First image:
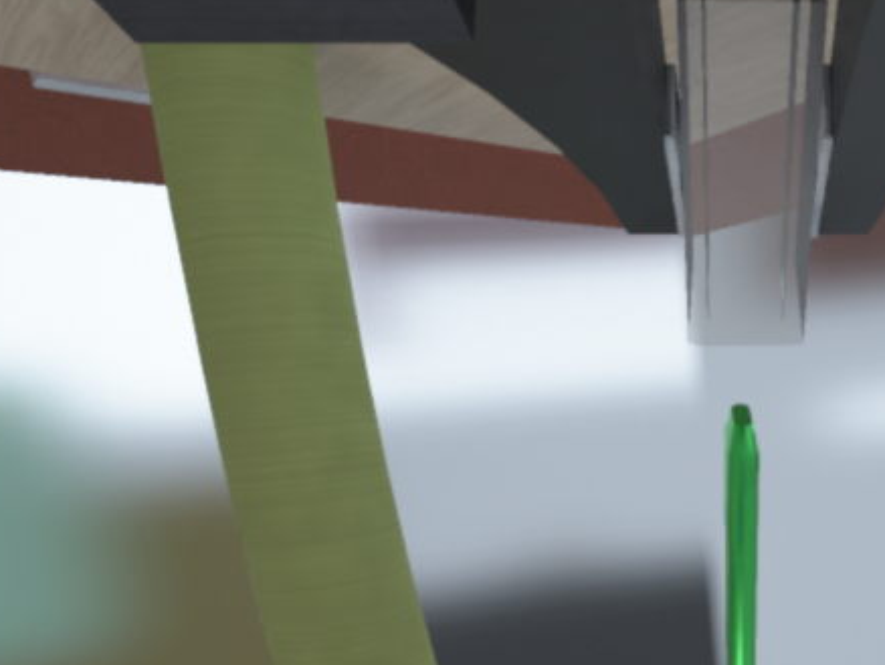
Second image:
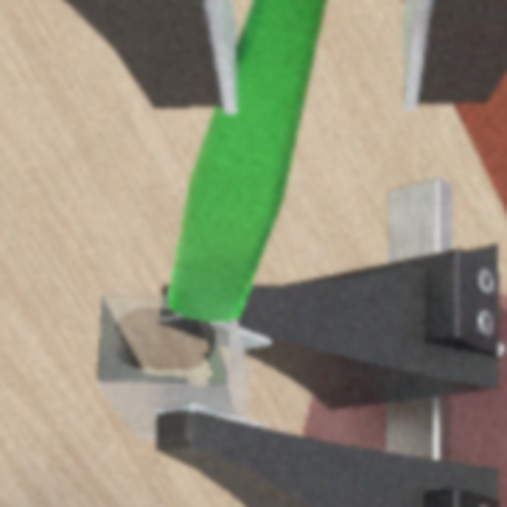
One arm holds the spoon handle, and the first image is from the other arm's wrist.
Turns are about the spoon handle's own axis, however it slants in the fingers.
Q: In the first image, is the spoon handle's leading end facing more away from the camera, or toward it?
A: toward
